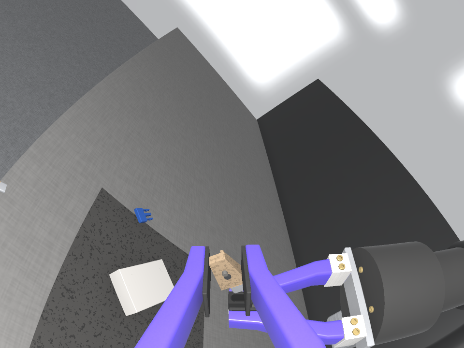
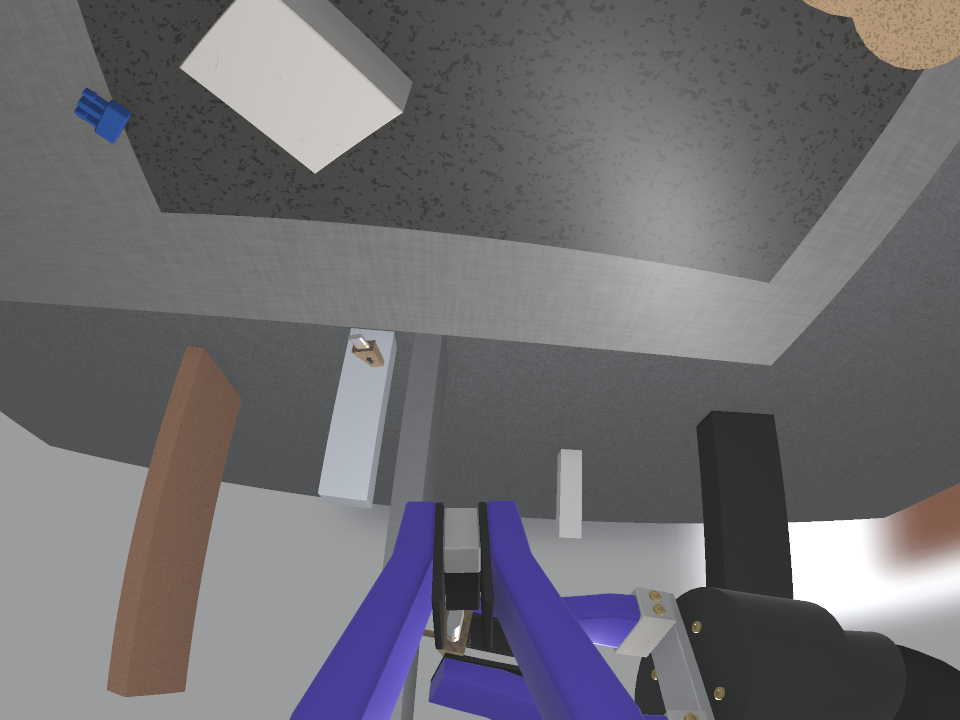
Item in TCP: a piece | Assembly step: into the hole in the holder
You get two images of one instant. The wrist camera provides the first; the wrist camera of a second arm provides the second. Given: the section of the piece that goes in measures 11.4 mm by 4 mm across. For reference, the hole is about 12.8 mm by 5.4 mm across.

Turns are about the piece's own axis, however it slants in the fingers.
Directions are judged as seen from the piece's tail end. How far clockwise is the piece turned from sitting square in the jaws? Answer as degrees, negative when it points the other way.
-7
